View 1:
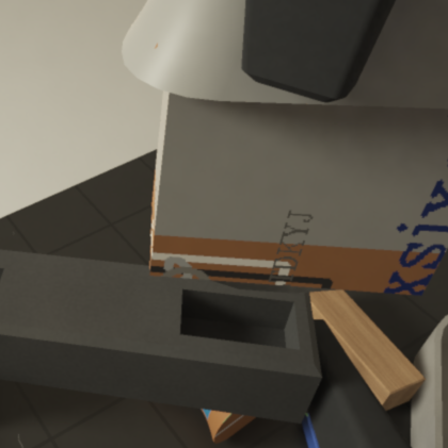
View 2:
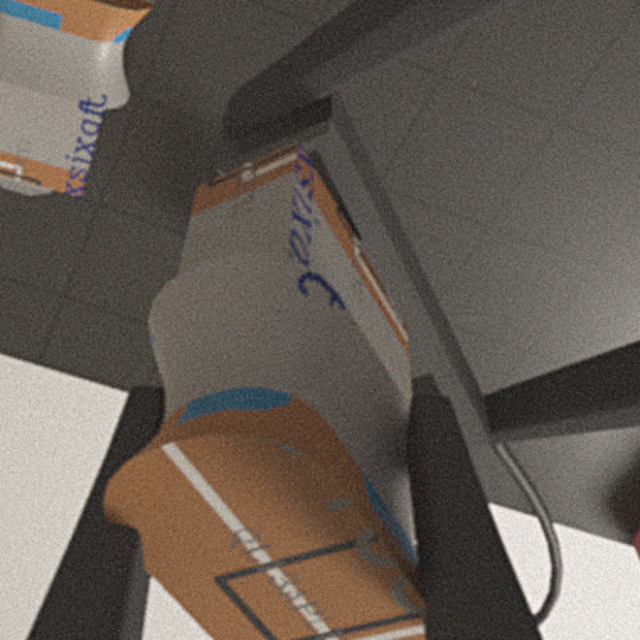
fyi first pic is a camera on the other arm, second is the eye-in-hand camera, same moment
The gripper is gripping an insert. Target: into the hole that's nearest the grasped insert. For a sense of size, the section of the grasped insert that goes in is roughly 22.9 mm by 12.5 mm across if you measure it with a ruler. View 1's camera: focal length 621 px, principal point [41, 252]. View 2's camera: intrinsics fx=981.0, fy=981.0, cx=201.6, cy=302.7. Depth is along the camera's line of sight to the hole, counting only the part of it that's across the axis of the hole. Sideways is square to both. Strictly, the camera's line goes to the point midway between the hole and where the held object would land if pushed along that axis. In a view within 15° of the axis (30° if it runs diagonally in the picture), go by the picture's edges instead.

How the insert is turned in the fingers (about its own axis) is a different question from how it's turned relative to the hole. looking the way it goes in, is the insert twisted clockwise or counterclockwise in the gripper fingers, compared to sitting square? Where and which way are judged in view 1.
counterclockwise
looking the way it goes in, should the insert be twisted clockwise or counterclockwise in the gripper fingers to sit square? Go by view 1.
clockwise
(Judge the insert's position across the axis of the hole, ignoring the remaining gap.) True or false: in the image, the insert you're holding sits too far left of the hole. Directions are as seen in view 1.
False
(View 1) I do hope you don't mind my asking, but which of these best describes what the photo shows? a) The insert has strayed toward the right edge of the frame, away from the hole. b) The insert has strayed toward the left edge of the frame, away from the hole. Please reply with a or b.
a
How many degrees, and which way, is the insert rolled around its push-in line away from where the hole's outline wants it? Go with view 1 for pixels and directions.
3° counterclockwise.
